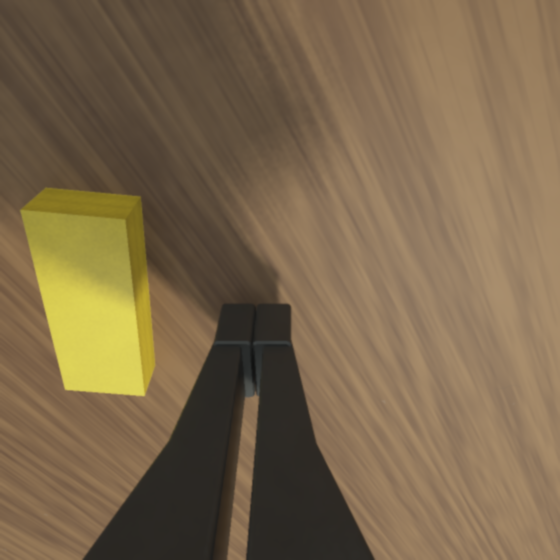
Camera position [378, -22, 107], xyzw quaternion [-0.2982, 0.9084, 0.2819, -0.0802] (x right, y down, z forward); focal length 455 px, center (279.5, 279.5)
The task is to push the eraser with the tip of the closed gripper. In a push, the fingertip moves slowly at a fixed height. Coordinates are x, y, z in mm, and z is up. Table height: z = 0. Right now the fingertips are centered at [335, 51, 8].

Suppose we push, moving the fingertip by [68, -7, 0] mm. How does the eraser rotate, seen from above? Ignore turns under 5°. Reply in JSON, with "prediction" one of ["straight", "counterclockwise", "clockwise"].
{"prediction": "counterclockwise"}

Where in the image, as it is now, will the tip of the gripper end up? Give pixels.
[30, 173]

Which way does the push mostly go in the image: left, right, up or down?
left

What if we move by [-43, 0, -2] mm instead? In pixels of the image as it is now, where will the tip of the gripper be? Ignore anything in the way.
[370, 390]

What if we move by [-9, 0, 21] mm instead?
[281, 400]

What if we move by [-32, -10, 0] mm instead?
[367, 359]
